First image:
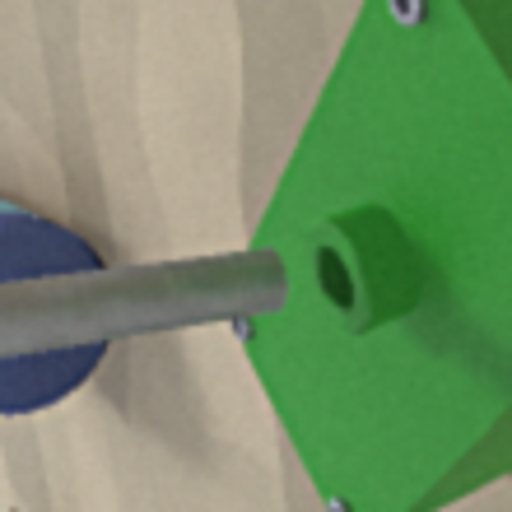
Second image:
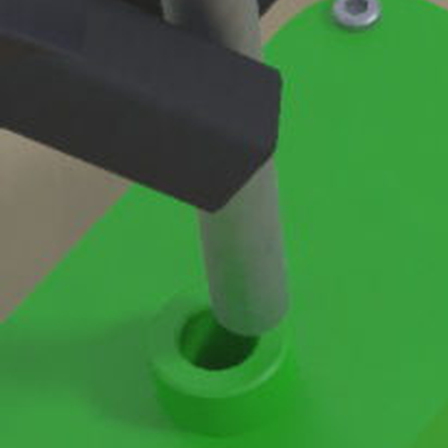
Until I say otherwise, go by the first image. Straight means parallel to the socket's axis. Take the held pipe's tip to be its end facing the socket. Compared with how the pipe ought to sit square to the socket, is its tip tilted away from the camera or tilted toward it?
Away from the camera
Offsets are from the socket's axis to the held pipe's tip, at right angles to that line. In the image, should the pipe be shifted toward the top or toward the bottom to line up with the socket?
Toward the bottom
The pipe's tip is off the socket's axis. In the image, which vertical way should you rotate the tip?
Up
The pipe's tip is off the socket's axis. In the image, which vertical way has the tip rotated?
Down
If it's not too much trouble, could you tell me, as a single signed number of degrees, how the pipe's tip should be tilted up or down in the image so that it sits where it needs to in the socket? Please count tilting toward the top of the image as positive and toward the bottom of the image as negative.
+11°
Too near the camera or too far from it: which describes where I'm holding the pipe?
Too far from it.
